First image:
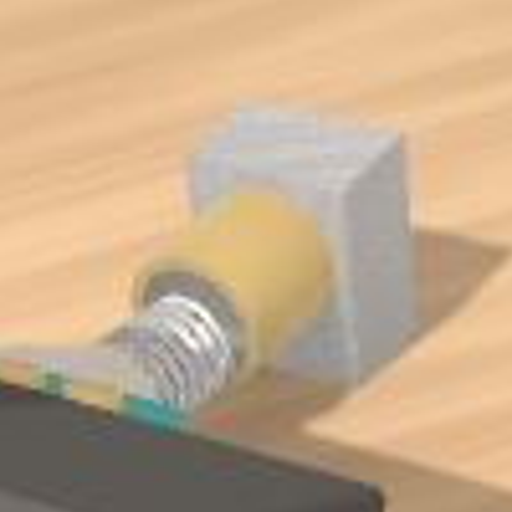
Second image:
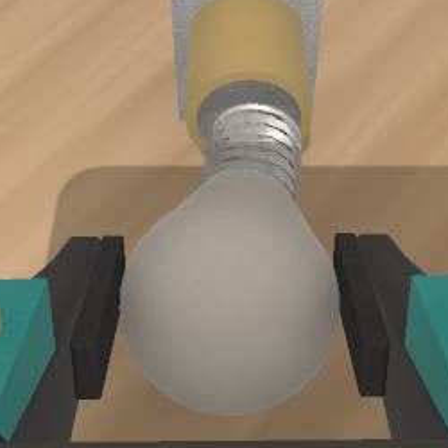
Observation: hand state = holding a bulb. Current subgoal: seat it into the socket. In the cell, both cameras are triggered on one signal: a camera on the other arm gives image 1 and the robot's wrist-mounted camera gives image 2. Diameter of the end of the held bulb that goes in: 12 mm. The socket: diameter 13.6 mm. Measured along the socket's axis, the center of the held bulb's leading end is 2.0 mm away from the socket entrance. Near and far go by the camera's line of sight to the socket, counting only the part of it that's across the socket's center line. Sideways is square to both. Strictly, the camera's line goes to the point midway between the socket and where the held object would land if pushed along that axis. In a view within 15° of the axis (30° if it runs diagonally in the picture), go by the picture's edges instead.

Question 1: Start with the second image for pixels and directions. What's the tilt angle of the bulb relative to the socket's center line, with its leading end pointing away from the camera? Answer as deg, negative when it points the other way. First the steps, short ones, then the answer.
If it were straight, the bulb would be seen about 45° from end-on
It's seen about 45° from end-on
Its tail end leans 45 - 45 = 0°
Final answer: 0
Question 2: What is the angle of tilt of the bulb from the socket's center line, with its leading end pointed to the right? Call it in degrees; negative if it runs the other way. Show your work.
Leading end at x=257, y=135
30 mm back along its center line: x=225, y=330
If it were straight, that would be at x=264, y=333
The difference has a component of 38.7 px to the left
At about 9.21 px/mm, that's 38.7 / 9.21 = 4.2 mm
Its tail end leans asin(4.2 / 30) = 8° that way, so its leading end points to the right
Final answer: +8
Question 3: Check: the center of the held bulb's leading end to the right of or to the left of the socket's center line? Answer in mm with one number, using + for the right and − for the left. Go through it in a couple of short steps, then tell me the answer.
Leading end at x=257, y=135, socket at x=248, y=120
Gap along the axis ≈ 2.0 mm
Pushed straight in, it lands at x=256, y=124
Its miss has a component of 7.8 px to the right
Scale that way ≈ 7.7 px/mm
Offset = 7.8 / 7.7 = 1.0 mm
Final answer: +1.0
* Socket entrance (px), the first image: x=194, y=325
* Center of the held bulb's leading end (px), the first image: x=193, y=342
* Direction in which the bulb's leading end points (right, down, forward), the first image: [0.61, -0.56, 0.55]
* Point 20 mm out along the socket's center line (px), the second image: x=252, y=242
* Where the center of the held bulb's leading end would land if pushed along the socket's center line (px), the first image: x=203, y=333
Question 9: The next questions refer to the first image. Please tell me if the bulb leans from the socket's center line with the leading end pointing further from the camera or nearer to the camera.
Nearer
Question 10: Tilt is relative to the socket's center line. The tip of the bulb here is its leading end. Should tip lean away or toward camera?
away
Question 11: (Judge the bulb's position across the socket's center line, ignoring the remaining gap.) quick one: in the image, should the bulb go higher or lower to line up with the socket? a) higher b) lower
a
